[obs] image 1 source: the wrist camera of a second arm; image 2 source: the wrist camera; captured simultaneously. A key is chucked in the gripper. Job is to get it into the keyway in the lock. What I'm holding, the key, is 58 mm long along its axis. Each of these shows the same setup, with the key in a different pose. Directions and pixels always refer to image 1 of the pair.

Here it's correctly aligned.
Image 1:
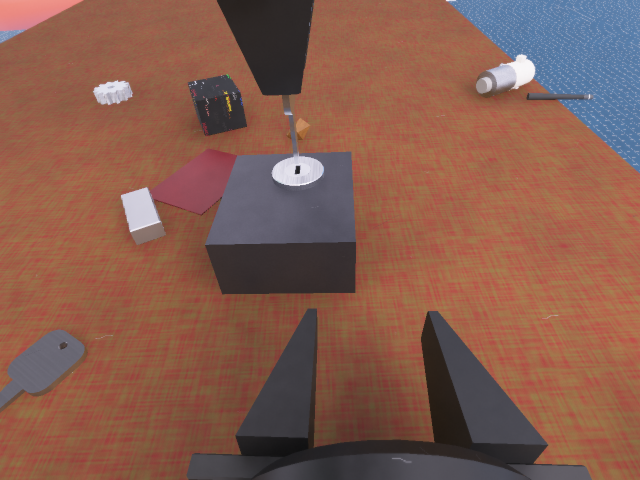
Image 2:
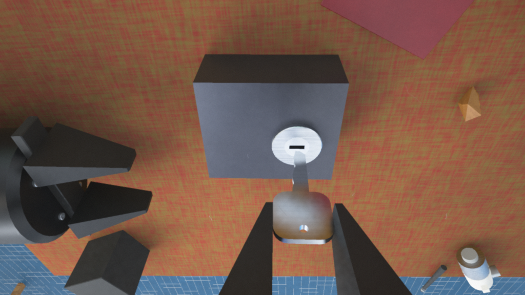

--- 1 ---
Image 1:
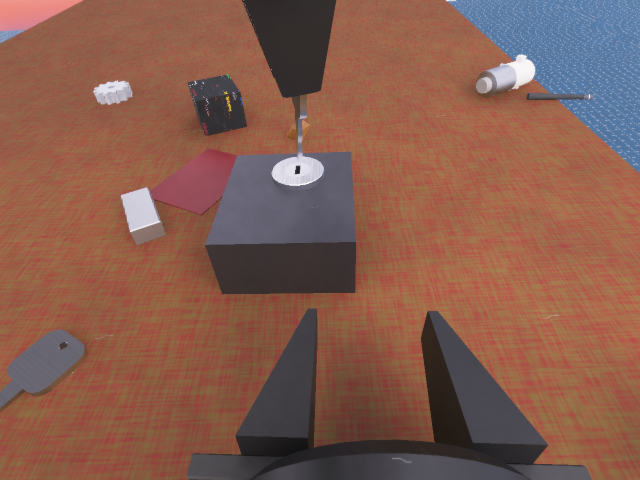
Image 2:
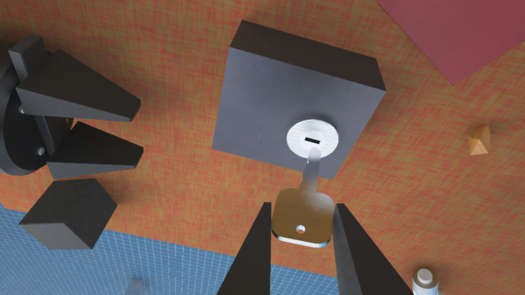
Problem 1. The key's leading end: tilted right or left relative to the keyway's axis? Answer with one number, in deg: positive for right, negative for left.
-4
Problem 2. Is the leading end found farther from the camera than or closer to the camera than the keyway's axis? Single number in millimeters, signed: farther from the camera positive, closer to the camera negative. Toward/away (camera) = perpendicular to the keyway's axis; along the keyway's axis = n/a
1.3
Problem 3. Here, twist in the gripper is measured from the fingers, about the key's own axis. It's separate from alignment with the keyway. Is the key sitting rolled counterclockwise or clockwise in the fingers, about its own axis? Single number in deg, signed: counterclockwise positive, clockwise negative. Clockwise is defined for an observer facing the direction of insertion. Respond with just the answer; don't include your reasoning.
1
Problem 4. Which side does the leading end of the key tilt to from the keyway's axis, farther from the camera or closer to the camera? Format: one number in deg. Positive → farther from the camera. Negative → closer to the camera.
6
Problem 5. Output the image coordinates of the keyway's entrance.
(297, 169)

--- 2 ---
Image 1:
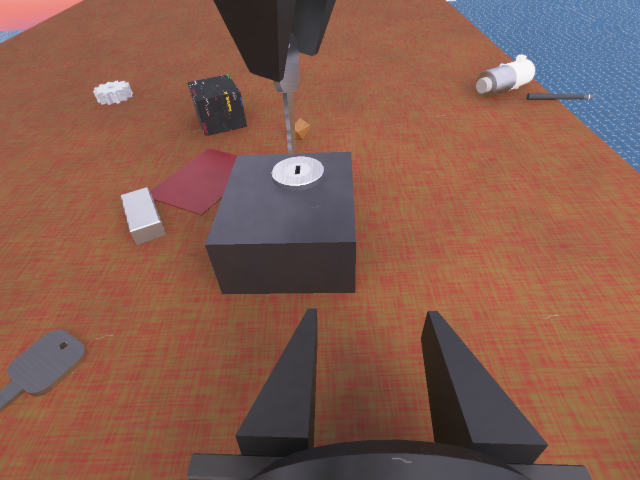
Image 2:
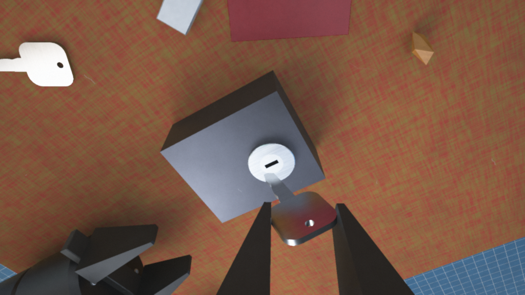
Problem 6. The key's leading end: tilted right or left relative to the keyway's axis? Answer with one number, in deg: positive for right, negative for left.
-3
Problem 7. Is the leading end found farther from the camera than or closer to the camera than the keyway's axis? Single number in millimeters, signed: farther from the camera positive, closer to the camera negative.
-3.1
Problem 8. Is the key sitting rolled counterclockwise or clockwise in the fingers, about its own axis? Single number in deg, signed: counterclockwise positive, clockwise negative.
16
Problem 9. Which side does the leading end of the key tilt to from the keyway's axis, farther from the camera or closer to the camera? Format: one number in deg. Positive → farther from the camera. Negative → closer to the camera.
-22
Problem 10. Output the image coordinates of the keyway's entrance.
(297, 169)
